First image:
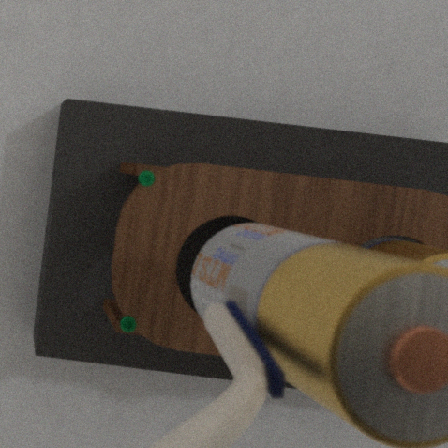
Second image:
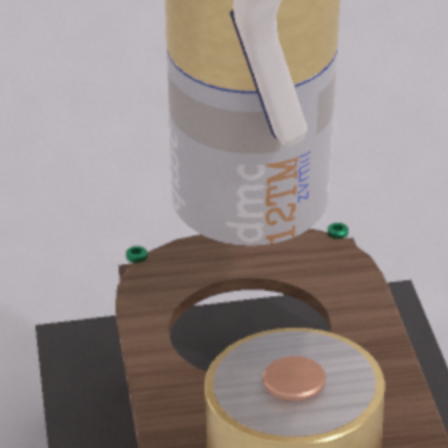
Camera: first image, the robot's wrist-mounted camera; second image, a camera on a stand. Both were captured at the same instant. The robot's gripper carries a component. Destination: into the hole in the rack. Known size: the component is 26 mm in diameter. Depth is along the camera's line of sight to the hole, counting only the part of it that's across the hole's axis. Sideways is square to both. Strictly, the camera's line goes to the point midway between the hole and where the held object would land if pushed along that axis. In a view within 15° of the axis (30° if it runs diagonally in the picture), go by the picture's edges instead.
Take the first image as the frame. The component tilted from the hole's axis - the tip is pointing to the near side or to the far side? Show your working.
Tip at (248, 282)
50 mm back along its center line: (419, 357)
If it were straight, that would be at (385, 358)
The difference has a component of 30.5 px to the far side
At about 7.33 px/mm, that's 30.5 / 7.33 = 4.2 mm
Its tail end leans asin(4.2 / 50) = 5° that way, so its tip points to the near side
Answer: near side

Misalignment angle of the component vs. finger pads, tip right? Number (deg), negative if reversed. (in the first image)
-6

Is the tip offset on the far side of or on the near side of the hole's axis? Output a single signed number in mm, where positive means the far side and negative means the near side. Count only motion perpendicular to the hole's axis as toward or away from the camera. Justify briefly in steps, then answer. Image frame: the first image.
The first image: tip at (248, 282), hole at (231, 270)
The second image: tip at (250, 195), hole at (249, 326)
Let g be the gap along the axis, d the offset away from the first image's camera, and s the offset downward in the first image
s ≈ 0.5 mm
In the first image it looks 4.1 mm out along the axis: 0.37 g + 0.93 d = 4.1
In the second image it looks 21.5 mm out along the axis: 0.79 g - 0.6 d + 0.14 s = 21.5
Solving: g = 23.4 mm, d = -4.9 mm
Answer: -4.9

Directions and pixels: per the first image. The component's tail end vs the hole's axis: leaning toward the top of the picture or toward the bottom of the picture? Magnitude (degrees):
up, 3 degrees

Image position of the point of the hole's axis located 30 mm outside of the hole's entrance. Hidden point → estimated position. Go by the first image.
(281, 298)

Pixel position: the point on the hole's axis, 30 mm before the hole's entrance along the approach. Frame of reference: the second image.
(245, 178)

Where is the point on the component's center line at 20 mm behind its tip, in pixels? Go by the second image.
(251, 94)

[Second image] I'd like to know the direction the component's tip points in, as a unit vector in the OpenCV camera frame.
[0.01, 0.68, 0.74]

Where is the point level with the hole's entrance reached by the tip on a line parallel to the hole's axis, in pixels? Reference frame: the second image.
(252, 309)

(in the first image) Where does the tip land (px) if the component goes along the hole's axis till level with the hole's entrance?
(213, 262)

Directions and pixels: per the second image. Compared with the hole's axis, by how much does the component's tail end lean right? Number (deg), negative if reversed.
2
